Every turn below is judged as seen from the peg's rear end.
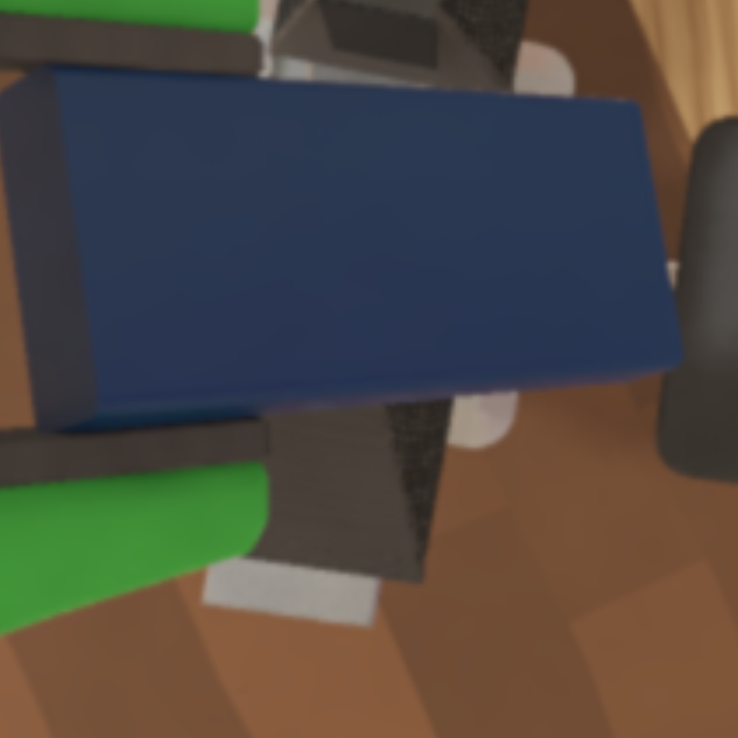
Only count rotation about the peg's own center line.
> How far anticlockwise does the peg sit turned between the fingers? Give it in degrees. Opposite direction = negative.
13

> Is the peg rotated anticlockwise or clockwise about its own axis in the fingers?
Anticlockwise
